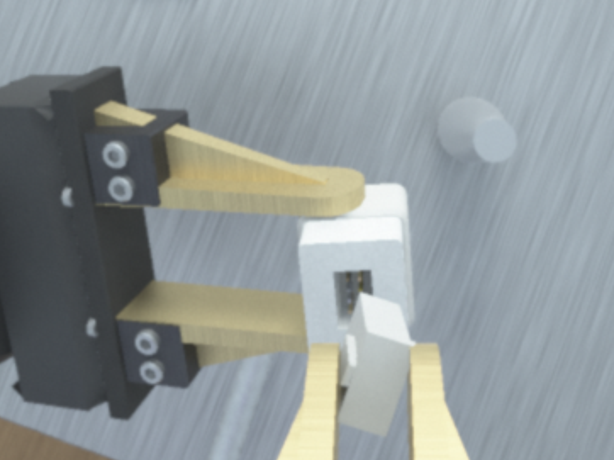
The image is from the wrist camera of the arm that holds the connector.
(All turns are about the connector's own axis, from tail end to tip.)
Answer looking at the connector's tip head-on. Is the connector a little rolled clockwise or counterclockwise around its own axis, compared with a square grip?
Counterclockwise
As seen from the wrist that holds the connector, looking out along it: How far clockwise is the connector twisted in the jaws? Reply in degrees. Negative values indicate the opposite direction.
+19
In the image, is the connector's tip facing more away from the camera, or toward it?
Away
